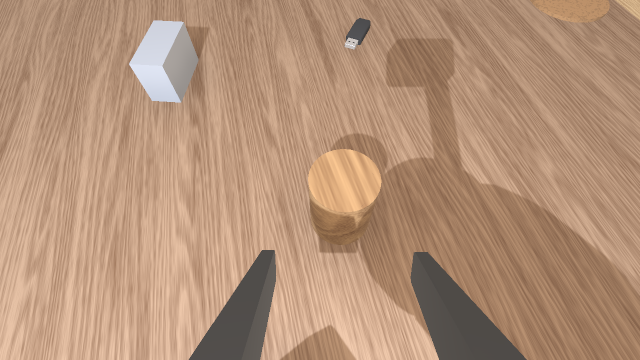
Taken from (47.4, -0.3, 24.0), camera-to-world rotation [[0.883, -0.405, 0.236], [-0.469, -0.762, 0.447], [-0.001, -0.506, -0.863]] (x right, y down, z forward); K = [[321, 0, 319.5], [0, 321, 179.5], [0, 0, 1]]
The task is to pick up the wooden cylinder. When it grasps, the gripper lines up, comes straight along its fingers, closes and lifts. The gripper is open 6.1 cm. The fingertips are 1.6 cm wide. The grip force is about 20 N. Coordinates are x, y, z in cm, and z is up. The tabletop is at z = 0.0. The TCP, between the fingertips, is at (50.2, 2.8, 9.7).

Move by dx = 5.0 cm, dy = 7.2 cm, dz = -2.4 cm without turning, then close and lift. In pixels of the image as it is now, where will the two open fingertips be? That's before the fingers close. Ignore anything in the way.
(305, 139) and (399, 140)

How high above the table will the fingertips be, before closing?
7.3 cm

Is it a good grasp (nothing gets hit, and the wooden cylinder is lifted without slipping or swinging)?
No

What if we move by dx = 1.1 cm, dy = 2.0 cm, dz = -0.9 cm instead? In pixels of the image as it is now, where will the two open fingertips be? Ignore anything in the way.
(282, 223) and (402, 225)

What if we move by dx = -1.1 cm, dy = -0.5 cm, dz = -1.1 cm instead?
(261, 290) and (393, 292)

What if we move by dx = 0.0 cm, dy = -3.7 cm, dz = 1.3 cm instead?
(313, 344) and (483, 346)

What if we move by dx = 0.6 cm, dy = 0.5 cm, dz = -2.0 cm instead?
(287, 261) and (406, 262)

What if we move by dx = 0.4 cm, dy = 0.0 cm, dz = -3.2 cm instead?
(290, 276) and (403, 278)
